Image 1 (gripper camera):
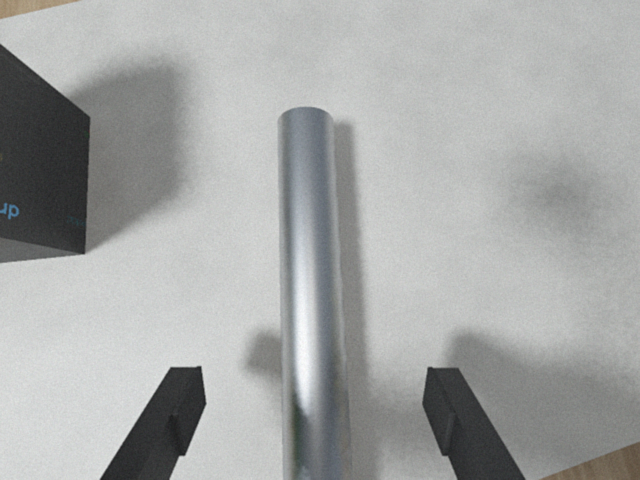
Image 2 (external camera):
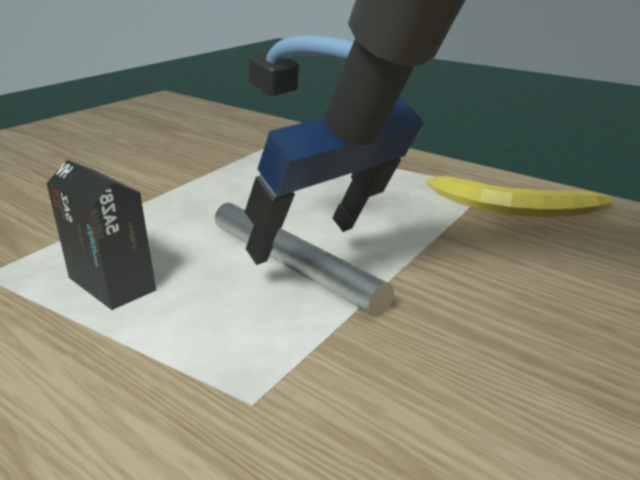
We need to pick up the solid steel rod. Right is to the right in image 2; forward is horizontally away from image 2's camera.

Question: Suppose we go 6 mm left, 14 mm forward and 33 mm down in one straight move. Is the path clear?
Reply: No.
